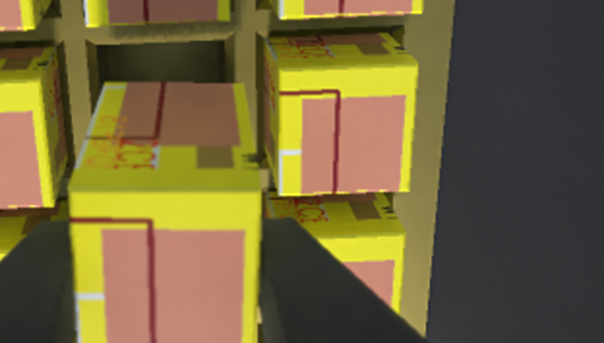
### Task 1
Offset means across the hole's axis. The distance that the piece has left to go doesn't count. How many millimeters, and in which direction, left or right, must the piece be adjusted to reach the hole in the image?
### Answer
1.9 mm, left

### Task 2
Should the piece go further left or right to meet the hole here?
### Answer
left

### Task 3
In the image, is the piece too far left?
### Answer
No

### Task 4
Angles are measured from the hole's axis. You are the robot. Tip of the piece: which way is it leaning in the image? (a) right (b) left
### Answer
a

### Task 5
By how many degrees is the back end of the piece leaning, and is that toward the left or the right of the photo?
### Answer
2°, toward the left.

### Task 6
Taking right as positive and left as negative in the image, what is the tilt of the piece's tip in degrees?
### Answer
2°

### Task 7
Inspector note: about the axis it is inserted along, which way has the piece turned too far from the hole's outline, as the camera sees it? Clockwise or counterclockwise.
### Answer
clockwise

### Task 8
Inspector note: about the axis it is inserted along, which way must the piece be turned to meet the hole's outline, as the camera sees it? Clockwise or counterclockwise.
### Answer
counterclockwise

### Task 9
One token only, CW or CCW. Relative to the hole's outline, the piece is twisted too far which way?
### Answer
CW

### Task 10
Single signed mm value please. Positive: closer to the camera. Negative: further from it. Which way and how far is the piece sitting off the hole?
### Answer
-1.7

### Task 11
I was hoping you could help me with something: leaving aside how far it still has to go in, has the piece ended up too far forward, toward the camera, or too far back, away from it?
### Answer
back

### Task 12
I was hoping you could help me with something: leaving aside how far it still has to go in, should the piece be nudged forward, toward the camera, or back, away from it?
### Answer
forward
